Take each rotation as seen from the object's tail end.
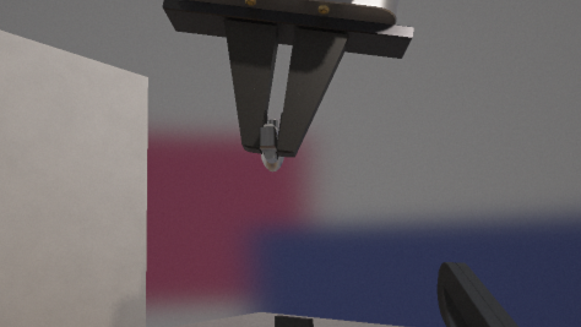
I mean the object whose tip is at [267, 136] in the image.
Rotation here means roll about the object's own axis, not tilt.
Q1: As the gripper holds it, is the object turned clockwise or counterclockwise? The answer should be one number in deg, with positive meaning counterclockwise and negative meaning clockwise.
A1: -9
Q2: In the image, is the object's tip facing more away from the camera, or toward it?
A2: toward
